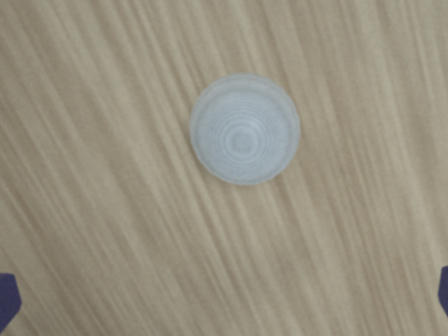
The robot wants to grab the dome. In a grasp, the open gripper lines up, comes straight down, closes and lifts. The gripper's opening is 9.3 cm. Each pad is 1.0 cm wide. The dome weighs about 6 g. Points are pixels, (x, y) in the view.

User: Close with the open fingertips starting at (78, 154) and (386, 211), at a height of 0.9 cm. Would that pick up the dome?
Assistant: No
